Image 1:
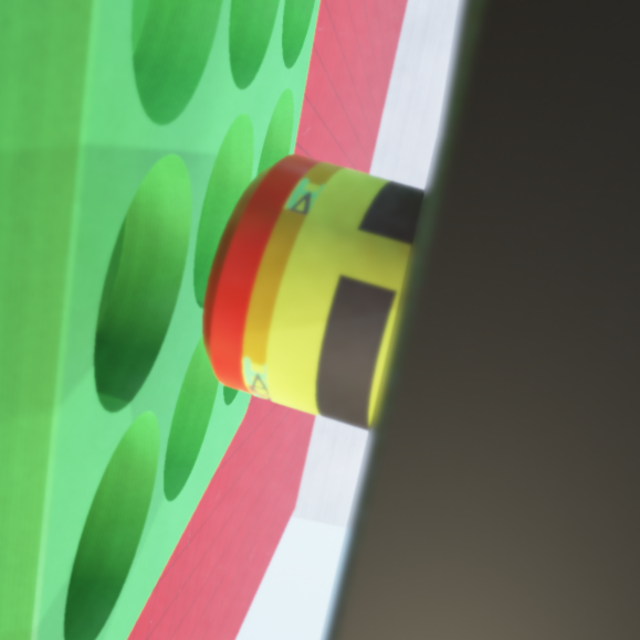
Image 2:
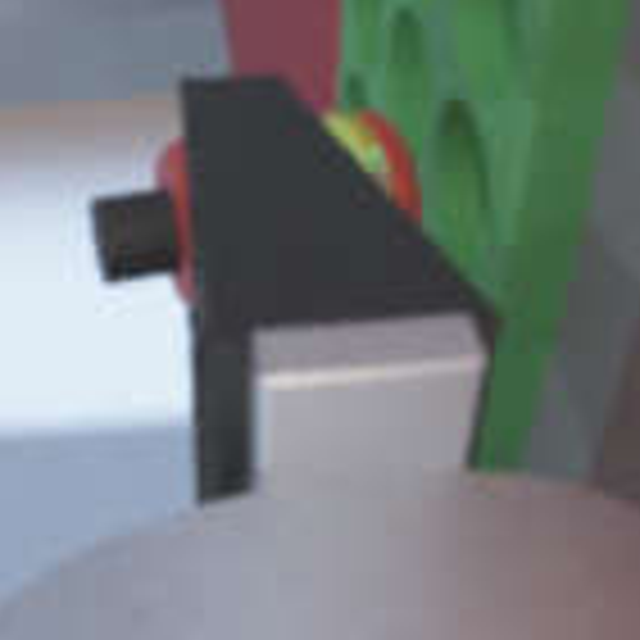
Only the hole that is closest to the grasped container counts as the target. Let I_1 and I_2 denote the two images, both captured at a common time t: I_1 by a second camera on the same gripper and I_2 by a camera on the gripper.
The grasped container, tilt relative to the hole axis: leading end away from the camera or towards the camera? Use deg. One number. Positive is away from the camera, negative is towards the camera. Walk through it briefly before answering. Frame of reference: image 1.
Leading end at x=251, y=265
10 mm back along its center line: x=330, y=289
If it were straight, that would be at x=333, y=283
The difference has a component of 1.0 px towards the camera
At about 0.69 px/mm, that's 1.0 / 0.69 = 1.4 mm
Its tail end leans asin(1.4 / 10) = 8° that way, so its leading end points away from the camera
=> 8
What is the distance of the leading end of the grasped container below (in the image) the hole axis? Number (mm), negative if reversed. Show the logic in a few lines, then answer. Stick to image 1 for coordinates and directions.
Leading end at x=251, y=265, hole at x=148, y=282
Gap along the axis ≈ 10.3 mm
Pushed straight in, it lands at x=165, y=246
Its miss has a component of 39.0 px up in the image
Scale that way ≈ 8.61 px/mm
Offset = 39.0 / 8.61 = 4.5 mm
=> -4.5
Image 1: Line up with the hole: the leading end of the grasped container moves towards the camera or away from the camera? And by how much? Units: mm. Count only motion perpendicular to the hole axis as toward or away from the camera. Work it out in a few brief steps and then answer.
Image 1: leading end at x=251, y=265, hole at x=148, y=282
Image 2: leading end at x=391, y=191, hole at x=459, y=187
Let g be the gap along the axis, d the offset away from image 1's camera, and s the offset downward in image 1
s ≈ -4.5 mm
In image 1 it looks 10.8 mm out along the axis: 0.96 g + 0.27 d + 0.01 s = 10.8
In image 2 it looks -0.3 mm across the axis (down is positive): -0.86 d - 0.52 s = -0.3
Solving: g = 10.4 mm, d = 3.1 mm
=> Towards, 3.1 mm
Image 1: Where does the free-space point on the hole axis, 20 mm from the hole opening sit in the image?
x=320, y=320
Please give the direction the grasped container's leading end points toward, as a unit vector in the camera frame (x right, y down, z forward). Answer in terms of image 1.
[-0.95, -0.28, 0.12]
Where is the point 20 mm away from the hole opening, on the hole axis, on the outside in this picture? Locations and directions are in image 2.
x=342, y=197
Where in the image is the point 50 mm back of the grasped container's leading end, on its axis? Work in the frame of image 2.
x=98, y=242
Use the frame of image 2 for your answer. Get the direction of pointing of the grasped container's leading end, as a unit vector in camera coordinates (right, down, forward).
[0.97, -0.13, 0.22]
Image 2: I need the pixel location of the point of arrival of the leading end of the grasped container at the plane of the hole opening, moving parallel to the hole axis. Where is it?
x=449, y=186
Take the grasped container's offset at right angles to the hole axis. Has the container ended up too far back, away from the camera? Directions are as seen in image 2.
Yes
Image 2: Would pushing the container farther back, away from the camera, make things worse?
Yes
